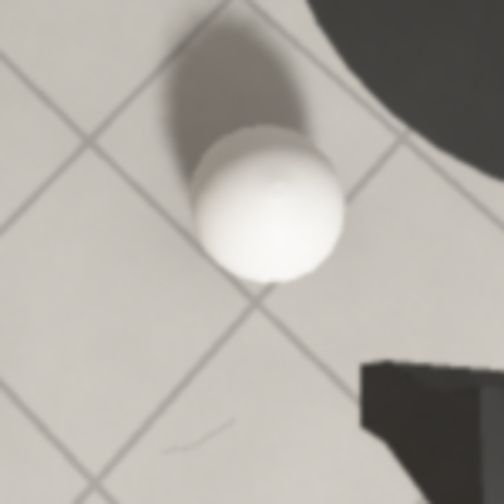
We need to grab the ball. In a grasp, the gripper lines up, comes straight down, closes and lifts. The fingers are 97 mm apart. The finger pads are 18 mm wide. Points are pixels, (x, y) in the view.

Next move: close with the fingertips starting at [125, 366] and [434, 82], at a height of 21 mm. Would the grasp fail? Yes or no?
No
